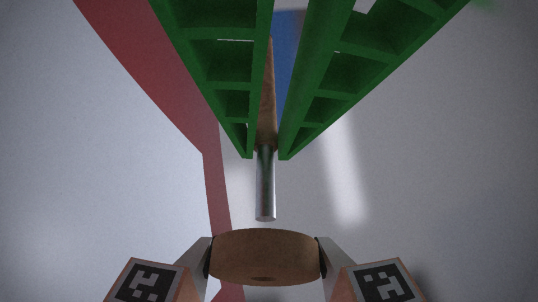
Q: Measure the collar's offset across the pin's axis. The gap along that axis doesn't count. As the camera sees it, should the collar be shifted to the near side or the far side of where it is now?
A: the near side

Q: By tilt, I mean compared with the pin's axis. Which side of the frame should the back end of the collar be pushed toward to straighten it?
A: Right

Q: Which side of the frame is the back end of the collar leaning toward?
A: Left

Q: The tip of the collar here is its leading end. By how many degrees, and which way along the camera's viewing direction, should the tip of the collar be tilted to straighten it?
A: 9° toward the camera
